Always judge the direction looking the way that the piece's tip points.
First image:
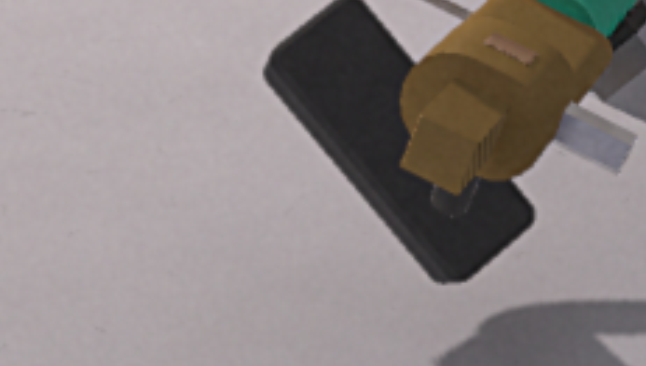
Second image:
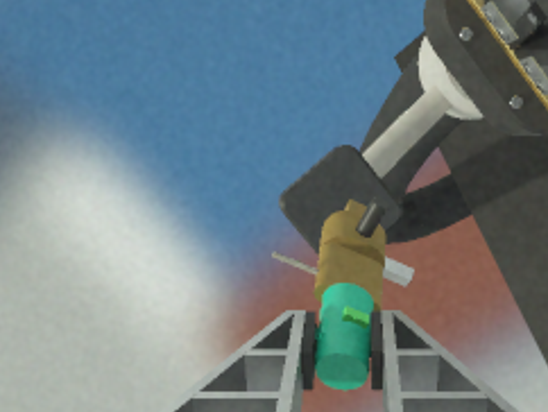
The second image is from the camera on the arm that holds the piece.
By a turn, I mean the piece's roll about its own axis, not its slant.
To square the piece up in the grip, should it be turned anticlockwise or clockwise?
Anticlockwise

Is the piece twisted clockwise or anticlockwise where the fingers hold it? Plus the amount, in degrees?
Clockwise, 26°
